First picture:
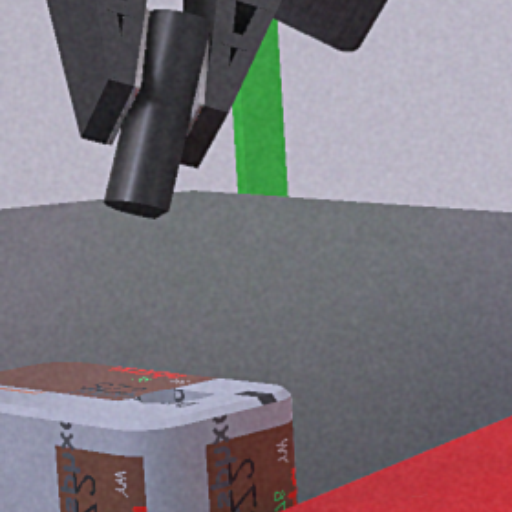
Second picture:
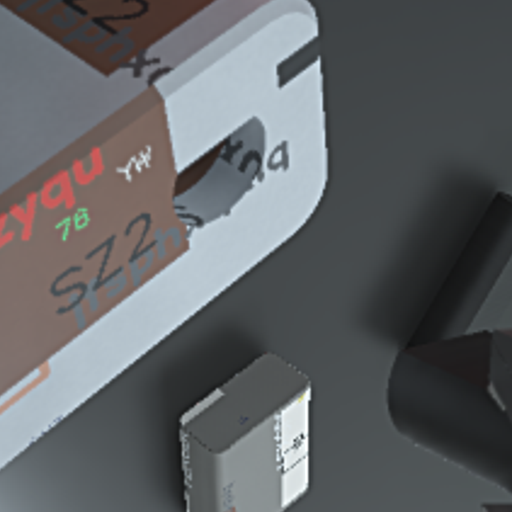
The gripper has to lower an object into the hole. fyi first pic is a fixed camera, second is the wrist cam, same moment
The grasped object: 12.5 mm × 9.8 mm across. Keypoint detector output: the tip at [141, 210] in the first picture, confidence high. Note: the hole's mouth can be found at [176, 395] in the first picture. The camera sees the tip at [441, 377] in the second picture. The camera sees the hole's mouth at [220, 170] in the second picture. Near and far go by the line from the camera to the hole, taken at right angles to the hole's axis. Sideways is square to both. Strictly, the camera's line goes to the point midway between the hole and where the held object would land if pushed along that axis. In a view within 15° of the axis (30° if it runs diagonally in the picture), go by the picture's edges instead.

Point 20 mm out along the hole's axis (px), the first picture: [168, 278]
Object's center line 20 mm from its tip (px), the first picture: [167, 97]
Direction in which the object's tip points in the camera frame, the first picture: [-0.16, 0.96, -0.22]
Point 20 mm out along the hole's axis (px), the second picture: [368, 272]
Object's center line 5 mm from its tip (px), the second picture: [482, 396]
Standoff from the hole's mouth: 31.7 mm
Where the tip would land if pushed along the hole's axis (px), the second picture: [196, 201]
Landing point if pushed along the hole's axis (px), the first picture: [154, 395]
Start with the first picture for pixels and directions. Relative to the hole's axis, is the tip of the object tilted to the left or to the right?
Left
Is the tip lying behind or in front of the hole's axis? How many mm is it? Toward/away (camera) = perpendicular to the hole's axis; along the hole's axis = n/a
1.7 mm behind
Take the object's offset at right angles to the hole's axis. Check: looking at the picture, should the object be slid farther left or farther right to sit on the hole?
Farther right
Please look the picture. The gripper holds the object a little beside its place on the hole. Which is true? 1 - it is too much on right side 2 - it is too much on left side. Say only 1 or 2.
2
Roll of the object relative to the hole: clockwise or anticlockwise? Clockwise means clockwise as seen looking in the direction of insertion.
Clockwise
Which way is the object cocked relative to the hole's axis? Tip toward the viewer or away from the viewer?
Toward
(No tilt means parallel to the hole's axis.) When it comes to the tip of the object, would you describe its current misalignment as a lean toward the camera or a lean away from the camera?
Toward
